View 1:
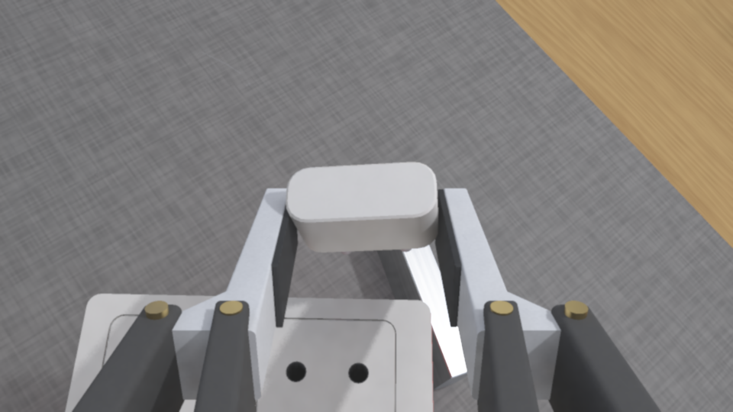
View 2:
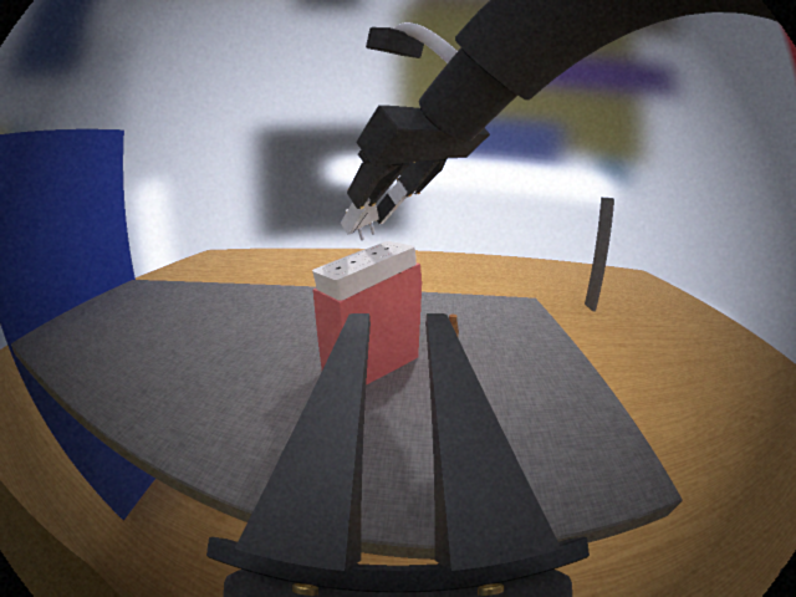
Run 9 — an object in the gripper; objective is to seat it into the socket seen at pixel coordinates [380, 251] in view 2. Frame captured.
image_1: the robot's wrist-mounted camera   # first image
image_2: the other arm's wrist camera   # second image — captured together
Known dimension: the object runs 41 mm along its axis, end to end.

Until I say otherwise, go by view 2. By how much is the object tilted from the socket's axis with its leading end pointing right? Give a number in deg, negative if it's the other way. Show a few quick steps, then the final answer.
Leading end at [368, 237]
20 mm back along its center line: [364, 222]
If it were straight, that would be at [365, 221]
The difference has a component of 1.4 px left
At about 0.82 px/mm, that's 1.4 / 0.82 = 1.7 mm
Its tail end leans asin(1.7 / 20) = 5° that way, so its leading end points right
Answer: 5

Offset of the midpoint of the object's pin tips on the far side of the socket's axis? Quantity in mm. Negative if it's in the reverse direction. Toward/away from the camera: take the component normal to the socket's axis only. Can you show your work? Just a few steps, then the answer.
Leading end at [368, 237], socket at [380, 251]
Gap along the axis ≈ 8.0 mm
Pushed straight in, it lands at [369, 243]
Its miss has a component of 9.3 px away from the camera
Scale that way ≈ 0.24 px/mm
Offset = 9.3 / 0.24 = 38.8 mm
Answer: 38.8

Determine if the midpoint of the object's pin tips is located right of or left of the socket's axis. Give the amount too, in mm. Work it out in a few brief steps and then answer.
Leading end at [368, 237], socket at [380, 251]
Gap along the axis ≈ 8.0 mm
Pushed straight in, it lands at [369, 243]
Its miss has a component of 10.3 px left
Scale that way ≈ 0.84 px/mm
Offset = 10.3 / 0.84 = 12.3 mm
Answer: 12.3 mm left

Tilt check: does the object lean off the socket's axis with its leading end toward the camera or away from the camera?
away

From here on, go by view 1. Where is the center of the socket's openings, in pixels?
[327, 372]

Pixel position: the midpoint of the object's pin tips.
[376, 247]

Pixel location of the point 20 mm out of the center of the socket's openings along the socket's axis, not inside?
[323, 358]

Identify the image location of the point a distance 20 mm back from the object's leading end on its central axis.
[369, 222]

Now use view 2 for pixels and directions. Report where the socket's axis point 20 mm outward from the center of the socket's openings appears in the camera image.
[378, 233]

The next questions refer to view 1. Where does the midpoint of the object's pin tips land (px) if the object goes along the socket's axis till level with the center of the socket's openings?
[375, 256]

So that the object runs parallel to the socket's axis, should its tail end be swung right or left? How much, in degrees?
7° right
